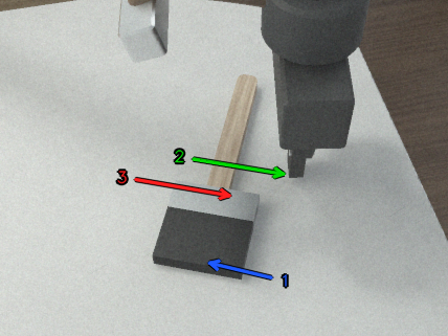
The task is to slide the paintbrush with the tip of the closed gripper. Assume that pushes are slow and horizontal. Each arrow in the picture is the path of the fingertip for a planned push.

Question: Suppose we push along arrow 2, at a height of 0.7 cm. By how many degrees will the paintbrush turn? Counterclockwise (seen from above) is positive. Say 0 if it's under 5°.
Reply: -41

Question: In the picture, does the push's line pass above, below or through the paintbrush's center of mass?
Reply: Above it

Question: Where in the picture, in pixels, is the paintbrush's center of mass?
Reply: [217, 193]

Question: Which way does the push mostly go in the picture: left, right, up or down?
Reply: right

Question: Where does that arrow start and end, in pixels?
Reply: From [193, 159] to [283, 173]
